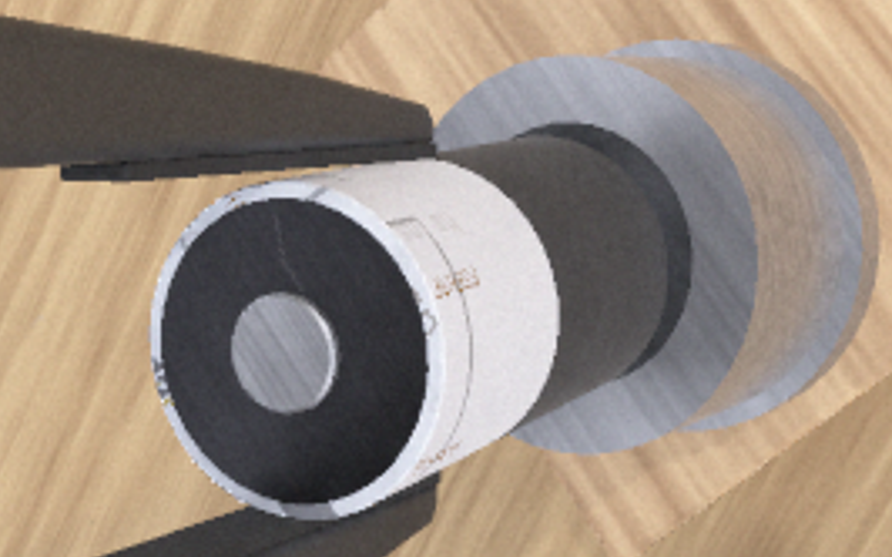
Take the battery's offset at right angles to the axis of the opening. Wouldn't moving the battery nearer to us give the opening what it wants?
Yes
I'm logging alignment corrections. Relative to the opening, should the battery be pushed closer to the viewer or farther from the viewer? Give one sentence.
It should be pushed closer to the viewer.
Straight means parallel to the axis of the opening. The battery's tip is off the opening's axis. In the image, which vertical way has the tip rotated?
Up
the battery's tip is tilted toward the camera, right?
no
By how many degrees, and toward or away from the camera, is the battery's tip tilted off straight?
3 degrees, away from the camera.
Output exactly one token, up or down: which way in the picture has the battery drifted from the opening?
down
